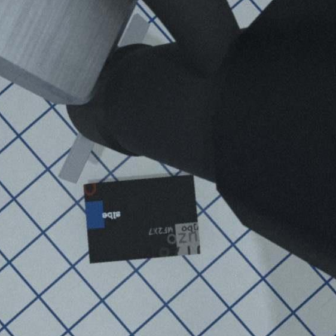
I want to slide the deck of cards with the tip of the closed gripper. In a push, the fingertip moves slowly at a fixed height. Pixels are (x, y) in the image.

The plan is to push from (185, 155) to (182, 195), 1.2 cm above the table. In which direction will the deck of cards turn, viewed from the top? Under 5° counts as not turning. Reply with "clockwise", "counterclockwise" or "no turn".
clockwise
